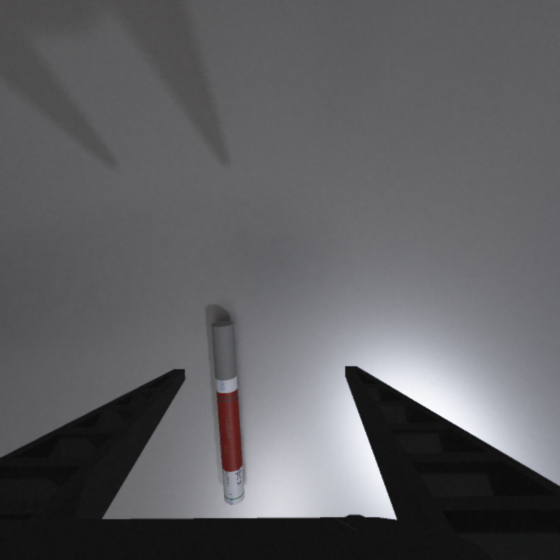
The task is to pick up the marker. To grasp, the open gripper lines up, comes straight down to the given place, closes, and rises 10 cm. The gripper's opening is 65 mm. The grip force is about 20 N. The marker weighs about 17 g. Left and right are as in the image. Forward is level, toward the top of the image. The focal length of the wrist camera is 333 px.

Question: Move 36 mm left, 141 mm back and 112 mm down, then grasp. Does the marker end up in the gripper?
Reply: Yes.
